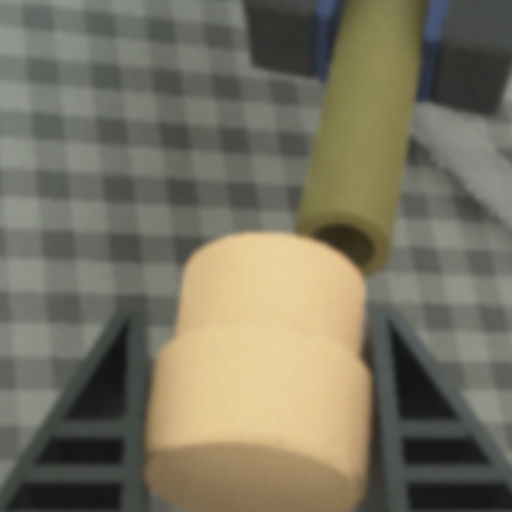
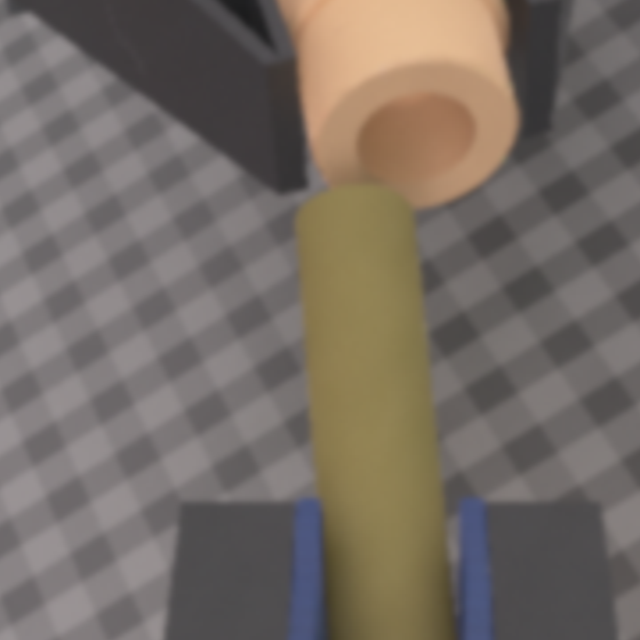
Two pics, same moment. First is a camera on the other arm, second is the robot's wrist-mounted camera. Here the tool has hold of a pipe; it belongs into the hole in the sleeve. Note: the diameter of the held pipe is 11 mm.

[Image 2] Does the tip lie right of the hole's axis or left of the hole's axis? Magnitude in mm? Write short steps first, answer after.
Tip at (354, 219), hole at (416, 139)
Gap along the axis ≈ 6.9 mm
Pushed straight in, it lands at (343, 164)
Its miss has a component of 76.3 px left
Scale that way ≈ 10.7 px/mm
Offset = 76.3 / 10.7 = 7.1 mm
=> left, 7.1 mm
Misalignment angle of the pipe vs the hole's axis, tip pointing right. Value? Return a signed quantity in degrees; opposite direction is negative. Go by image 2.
6
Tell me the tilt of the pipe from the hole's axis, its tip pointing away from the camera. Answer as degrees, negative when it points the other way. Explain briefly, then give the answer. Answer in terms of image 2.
If it were straight, the pipe would be seen about 48° from end-on
It's seen about 56° from end-on
Its rear end leans 56 - 48 = 8° farther from the camera, so its tip points closer to the camera
=> -8
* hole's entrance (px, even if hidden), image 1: (274, 283)
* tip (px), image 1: (341, 247)
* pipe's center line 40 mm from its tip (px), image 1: (383, 26)
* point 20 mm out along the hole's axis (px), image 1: (291, 137)
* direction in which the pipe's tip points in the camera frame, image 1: [-0.21, 0.78, -0.59]
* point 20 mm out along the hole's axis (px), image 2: (454, 303)
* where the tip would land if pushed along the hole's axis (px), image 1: (336, 299)
